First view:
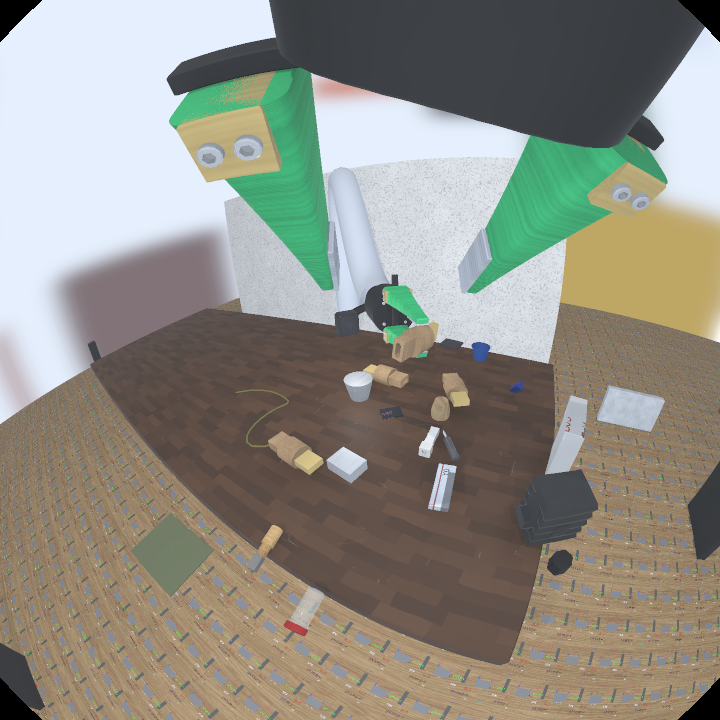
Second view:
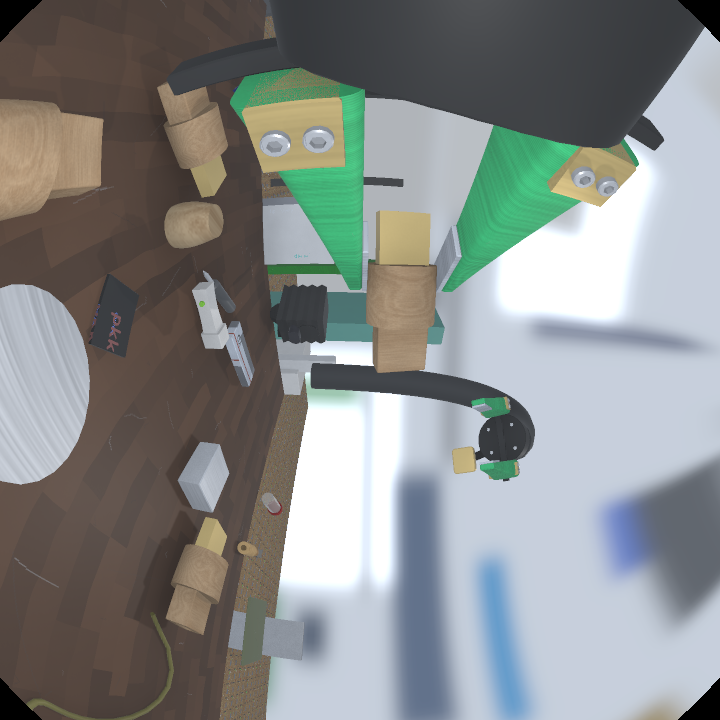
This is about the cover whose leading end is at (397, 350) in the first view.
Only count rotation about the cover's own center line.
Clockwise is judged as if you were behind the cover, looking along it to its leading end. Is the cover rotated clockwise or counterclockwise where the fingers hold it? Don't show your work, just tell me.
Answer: Counterclockwise
